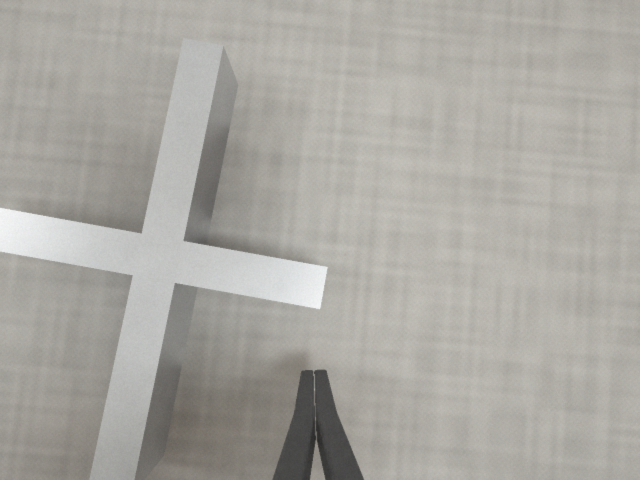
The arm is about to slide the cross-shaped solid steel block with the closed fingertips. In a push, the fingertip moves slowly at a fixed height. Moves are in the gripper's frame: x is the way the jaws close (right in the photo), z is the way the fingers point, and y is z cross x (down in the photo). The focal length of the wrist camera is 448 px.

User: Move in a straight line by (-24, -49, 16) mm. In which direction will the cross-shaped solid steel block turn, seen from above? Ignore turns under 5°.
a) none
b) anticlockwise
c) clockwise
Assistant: b

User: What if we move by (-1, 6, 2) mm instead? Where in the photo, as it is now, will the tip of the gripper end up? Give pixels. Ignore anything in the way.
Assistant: (313, 395)

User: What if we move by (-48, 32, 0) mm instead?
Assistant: (186, 468)
